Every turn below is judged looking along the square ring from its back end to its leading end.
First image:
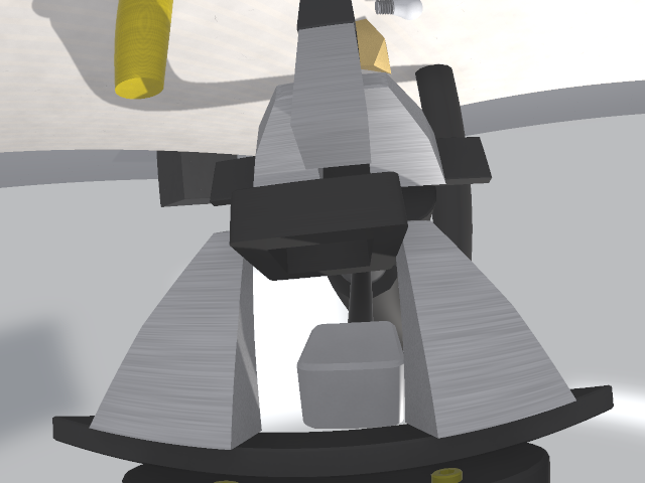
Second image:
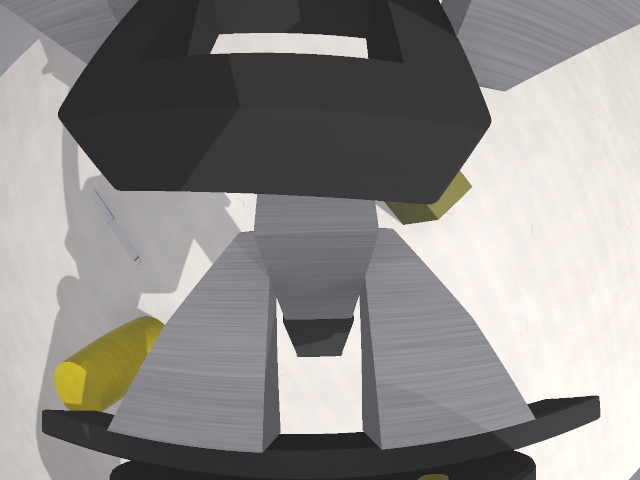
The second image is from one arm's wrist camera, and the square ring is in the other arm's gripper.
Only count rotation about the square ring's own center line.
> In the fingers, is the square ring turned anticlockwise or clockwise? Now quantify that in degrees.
anticlockwise, 5 degrees

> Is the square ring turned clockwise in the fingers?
no

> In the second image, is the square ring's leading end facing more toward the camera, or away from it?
away
